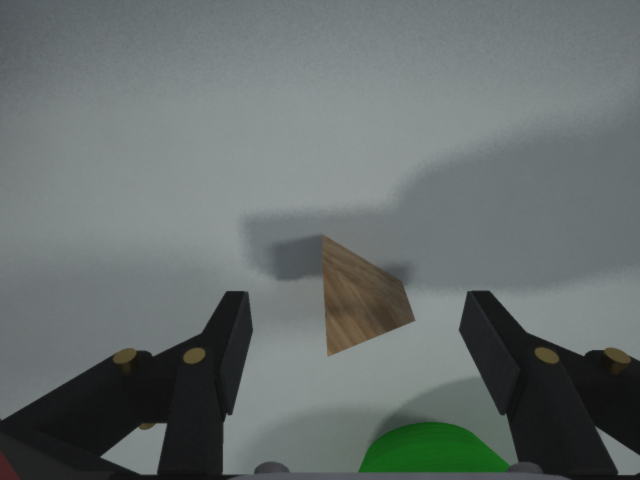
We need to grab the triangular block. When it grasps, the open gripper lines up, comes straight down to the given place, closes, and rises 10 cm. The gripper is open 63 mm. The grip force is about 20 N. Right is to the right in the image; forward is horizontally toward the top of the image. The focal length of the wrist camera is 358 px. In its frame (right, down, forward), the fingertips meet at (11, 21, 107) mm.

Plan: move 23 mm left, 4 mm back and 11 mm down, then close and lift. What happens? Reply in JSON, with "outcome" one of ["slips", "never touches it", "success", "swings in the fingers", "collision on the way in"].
{"outcome": "collision on the way in"}

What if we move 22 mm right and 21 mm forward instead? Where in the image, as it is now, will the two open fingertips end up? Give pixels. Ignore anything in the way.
(326, 249) and (560, 249)

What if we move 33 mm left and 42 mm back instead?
(167, 405) and (345, 405)
